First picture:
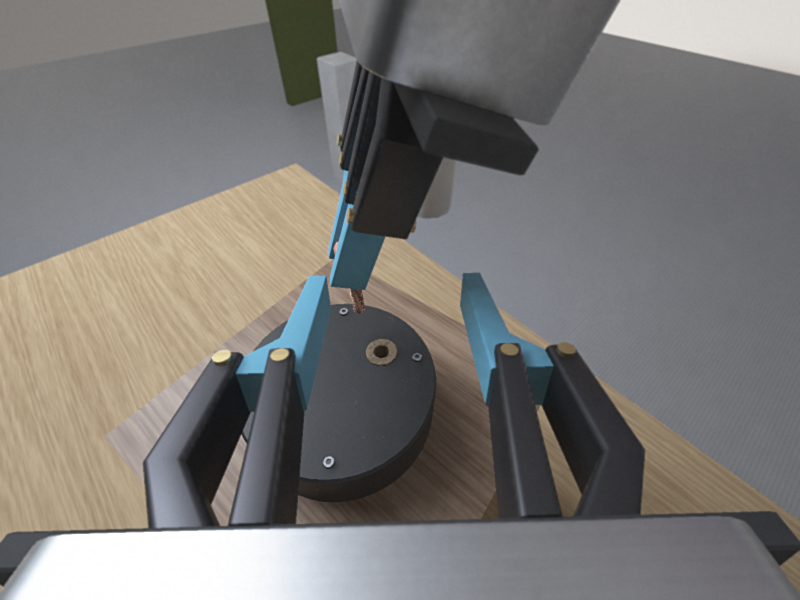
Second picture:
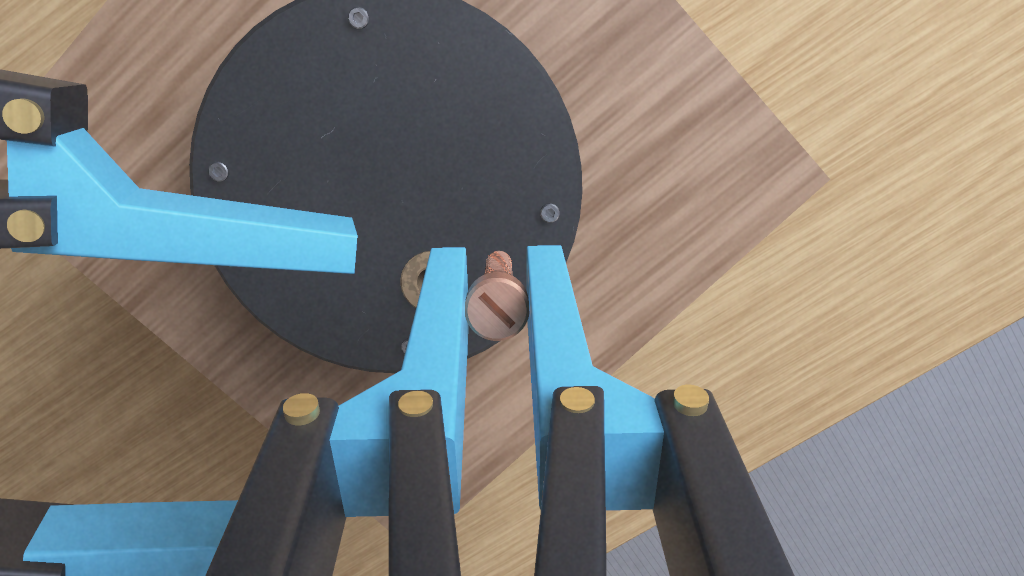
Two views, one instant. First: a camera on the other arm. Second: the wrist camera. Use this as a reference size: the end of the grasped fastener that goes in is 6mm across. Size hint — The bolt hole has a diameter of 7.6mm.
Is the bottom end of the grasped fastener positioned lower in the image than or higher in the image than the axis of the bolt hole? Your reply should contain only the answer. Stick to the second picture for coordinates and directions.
Higher
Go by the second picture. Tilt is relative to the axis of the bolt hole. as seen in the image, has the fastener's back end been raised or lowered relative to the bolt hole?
it's been raised.
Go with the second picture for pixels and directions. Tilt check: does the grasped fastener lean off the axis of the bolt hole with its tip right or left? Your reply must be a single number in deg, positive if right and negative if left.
0.4
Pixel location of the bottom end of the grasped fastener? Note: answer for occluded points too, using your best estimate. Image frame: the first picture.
[359, 309]
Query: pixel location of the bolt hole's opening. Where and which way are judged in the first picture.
[381, 351]
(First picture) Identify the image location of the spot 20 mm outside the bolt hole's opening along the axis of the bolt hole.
[380, 327]
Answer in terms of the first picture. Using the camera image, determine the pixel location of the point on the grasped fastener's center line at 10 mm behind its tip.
[356, 296]
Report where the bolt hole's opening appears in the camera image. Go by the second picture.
[431, 283]
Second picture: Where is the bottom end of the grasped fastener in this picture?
[498, 263]
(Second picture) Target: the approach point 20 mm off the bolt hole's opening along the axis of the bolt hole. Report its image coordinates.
[424, 306]
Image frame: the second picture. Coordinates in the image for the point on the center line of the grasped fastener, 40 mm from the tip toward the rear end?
[497, 307]
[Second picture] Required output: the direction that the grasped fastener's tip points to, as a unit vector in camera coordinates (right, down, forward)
[-0.01, -0.23, 0.97]
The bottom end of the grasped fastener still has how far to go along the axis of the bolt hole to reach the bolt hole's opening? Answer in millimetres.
14.7 mm
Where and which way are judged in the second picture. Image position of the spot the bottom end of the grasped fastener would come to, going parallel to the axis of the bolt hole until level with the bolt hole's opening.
[498, 248]
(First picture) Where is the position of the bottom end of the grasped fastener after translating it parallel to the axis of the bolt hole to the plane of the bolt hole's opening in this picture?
[361, 327]
